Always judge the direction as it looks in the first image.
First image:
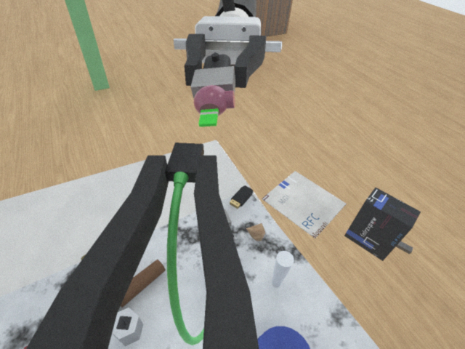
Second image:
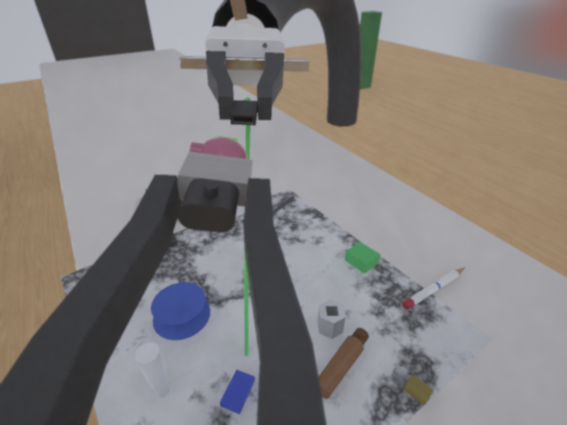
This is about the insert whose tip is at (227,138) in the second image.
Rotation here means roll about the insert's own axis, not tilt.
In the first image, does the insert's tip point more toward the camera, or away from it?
Toward
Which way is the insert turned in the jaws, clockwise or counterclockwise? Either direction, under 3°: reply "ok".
Counterclockwise
